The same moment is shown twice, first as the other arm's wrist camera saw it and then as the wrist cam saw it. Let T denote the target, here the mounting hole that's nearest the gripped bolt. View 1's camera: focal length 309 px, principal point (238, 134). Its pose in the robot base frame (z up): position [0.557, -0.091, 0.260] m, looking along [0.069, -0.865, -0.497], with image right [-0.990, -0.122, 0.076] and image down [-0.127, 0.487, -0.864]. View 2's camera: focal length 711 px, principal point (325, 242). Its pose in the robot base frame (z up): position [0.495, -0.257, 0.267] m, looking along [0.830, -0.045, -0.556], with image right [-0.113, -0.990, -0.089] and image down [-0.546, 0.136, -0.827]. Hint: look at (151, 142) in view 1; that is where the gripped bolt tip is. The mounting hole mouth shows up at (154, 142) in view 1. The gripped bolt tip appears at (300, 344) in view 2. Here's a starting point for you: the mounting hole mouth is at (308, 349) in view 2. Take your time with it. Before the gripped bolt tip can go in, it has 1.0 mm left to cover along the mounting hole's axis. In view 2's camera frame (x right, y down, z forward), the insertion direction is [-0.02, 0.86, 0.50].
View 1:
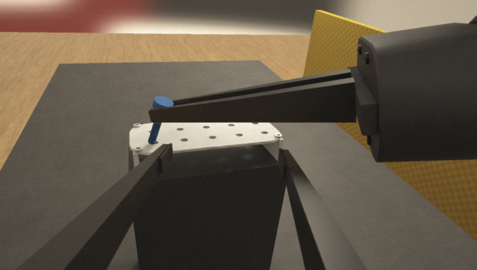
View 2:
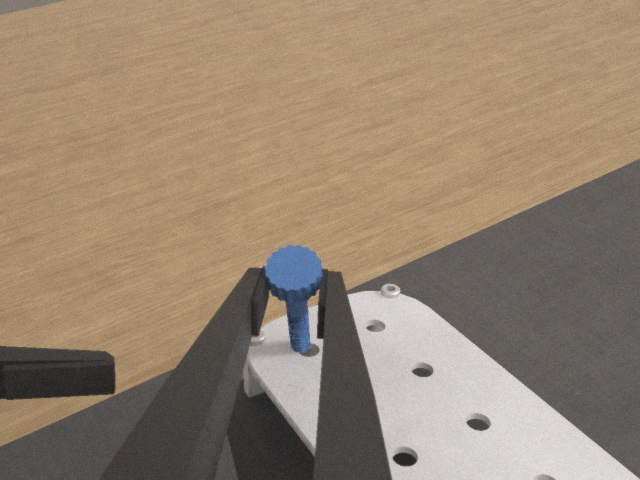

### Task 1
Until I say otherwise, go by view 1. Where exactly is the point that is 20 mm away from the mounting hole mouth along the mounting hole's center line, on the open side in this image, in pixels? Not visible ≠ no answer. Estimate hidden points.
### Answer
(152, 113)
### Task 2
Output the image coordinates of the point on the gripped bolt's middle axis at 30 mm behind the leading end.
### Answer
(163, 103)
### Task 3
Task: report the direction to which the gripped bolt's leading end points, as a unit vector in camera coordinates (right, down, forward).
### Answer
[-0.38, 0.80, 0.47]
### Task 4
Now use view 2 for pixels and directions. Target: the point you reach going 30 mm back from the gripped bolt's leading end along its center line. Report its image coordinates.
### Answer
(293, 271)
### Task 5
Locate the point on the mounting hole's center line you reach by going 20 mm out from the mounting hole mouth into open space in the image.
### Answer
(309, 281)
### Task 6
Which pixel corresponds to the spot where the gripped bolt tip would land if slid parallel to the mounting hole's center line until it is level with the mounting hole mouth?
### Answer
(300, 347)
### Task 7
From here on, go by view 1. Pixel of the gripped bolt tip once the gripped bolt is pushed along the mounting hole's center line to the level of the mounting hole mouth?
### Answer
(151, 143)
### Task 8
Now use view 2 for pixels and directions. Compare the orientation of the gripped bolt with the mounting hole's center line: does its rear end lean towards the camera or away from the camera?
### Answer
towards
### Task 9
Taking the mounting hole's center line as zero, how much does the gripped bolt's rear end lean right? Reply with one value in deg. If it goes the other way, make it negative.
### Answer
-3
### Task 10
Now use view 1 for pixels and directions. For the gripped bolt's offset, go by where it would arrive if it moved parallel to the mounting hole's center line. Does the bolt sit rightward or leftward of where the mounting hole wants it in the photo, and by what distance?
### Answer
Leftward, 1.7 mm
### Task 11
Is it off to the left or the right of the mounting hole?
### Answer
left
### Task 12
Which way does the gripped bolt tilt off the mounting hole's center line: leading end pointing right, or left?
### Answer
left
